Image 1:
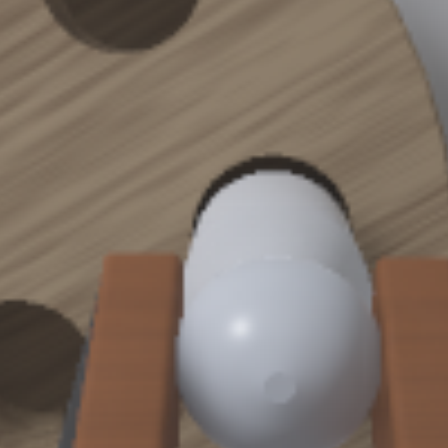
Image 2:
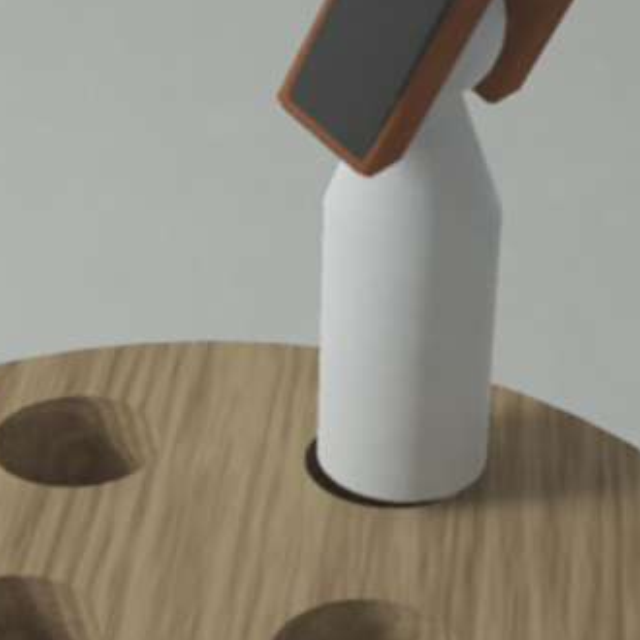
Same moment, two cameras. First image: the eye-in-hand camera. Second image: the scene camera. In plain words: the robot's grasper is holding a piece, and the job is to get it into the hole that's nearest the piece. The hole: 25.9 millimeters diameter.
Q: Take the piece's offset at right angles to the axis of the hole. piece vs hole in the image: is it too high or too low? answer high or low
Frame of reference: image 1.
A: low

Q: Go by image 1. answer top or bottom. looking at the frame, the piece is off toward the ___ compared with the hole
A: bottom

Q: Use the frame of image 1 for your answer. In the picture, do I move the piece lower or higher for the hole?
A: Move it higher in the picture.
